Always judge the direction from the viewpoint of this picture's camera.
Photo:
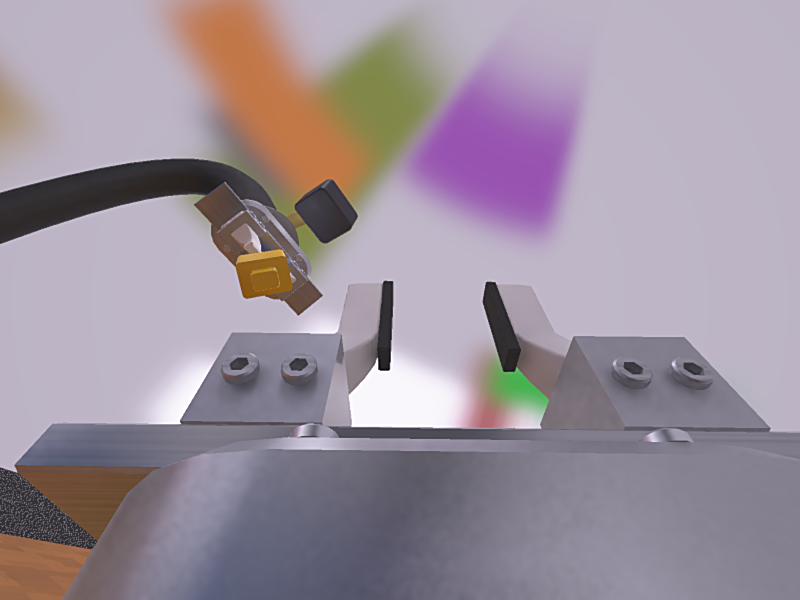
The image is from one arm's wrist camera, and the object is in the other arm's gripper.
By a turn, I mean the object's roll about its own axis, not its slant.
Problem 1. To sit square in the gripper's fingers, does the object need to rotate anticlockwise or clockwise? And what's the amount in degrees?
29.5 degrees anticlockwise
